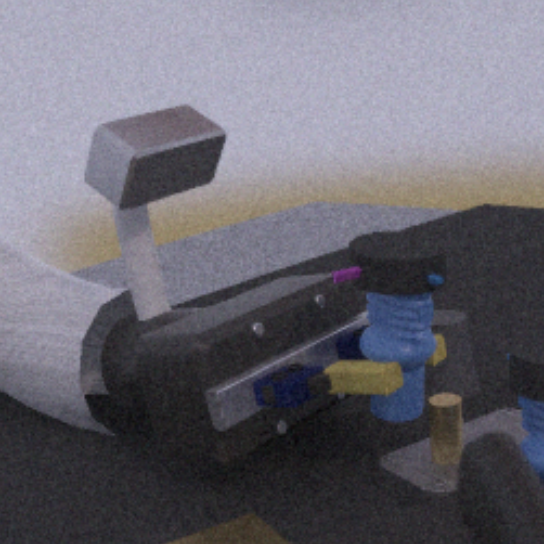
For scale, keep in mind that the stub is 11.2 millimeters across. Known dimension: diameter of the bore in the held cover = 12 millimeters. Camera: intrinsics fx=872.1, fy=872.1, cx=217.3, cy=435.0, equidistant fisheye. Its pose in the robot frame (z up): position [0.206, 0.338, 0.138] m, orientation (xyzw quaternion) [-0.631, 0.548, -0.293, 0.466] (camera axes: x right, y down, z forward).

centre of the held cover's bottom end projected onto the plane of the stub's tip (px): (396, 412)

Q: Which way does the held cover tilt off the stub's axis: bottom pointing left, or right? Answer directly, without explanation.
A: left
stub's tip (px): (445, 399)
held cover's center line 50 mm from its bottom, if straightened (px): (385, 259)

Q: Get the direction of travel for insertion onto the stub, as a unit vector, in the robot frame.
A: [0.00, 0.00, -1.00]

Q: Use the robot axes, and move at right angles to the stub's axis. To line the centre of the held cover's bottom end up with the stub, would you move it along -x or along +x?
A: +x
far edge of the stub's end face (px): (444, 393)
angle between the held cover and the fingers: 104°

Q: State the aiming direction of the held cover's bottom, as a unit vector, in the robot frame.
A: [0.08, 0.09, -0.99]

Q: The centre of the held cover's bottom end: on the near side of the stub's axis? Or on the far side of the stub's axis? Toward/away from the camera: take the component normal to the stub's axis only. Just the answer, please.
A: near side
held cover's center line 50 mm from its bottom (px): (398, 263)

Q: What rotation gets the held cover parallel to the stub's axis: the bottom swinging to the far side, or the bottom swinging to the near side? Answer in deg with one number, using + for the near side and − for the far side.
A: 5

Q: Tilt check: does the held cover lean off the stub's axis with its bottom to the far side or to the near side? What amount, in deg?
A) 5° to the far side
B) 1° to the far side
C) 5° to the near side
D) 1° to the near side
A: A
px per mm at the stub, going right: 3.0

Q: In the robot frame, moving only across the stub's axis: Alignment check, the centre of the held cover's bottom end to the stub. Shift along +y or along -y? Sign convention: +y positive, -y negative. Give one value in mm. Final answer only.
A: -16

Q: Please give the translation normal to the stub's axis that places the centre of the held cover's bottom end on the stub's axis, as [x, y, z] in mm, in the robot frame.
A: [9.6, -15.9, 0.0]
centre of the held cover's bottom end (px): (396, 409)
